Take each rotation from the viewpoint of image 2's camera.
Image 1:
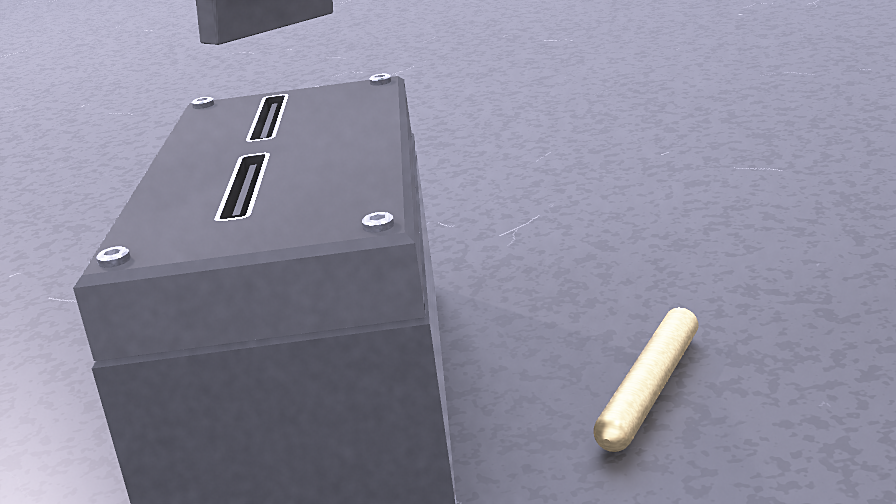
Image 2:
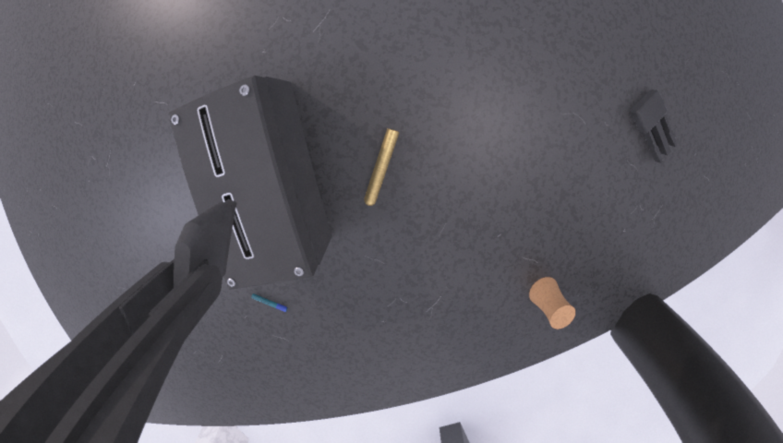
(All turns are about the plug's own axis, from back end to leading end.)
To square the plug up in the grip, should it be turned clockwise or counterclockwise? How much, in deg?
19° counterclockwise
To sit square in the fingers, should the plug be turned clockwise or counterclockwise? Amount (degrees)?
19° counterclockwise
